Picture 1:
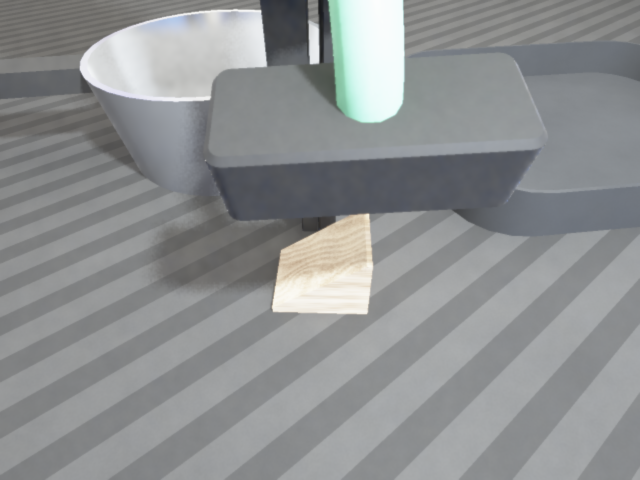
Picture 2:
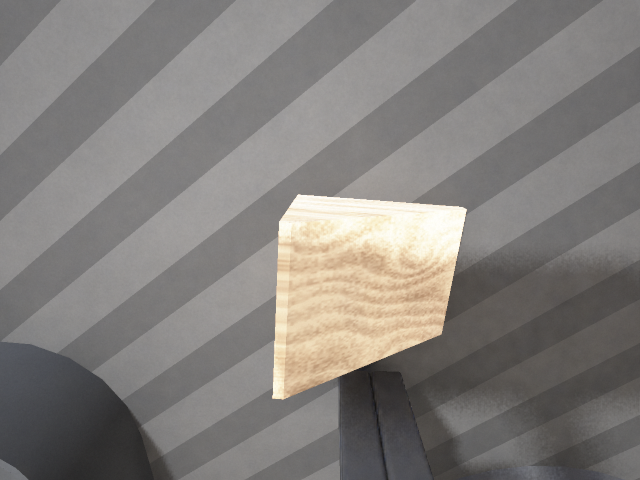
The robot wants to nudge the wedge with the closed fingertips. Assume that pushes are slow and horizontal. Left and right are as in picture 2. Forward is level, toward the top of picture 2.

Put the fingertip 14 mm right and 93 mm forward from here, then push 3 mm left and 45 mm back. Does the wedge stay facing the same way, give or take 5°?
No.
